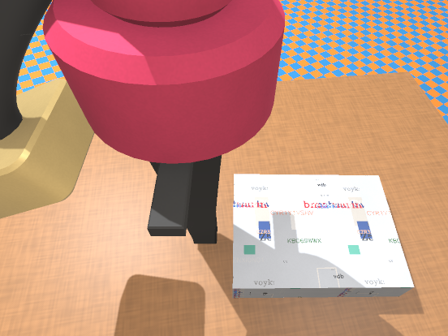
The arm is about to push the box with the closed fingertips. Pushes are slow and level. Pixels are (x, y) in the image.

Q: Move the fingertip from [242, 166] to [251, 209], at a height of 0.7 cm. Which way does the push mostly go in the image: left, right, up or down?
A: down

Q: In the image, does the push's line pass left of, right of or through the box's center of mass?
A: Left of it

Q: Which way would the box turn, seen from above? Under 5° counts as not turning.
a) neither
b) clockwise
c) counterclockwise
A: c
